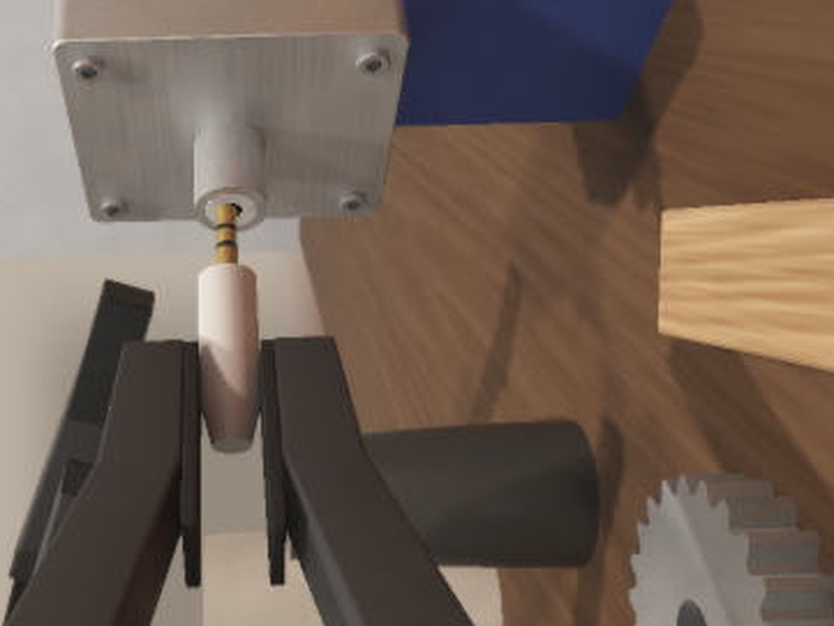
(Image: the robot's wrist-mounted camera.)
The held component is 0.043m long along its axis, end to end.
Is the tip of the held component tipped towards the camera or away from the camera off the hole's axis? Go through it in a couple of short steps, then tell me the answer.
Tip at (225, 208)
30 mm back along its center line: (229, 366)
If it were straight, that would be at (229, 361)
The difference has a component of 4.8 px away from the camera
At about 3.17 px/mm, that's 4.8 / 3.17 = 1.5 mm
Its rear end leans asin(1.5 / 30) = 3° that way, so its tip points towards the camera
Final answer: Towards
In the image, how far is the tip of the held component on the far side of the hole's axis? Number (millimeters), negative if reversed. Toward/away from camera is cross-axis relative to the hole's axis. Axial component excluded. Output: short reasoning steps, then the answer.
Tip at (225, 208), hole at (231, 210)
Gap along the axis ≈ 1.1 mm
Pushed straight in, it lands at (225, 202)
Its miss has a component of 7.9 px towards the camera
Scale that way ≈ 3.69 px/mm
Offset = 7.9 / 3.69 = 2.1 mm
Final answer: -2.1
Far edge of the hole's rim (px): (231, 217)
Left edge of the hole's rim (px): (219, 210)
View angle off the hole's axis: 52 deg
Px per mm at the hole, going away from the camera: 3.7
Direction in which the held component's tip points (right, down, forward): [-0.02, -0.90, 0.44]
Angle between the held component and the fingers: 24 deg
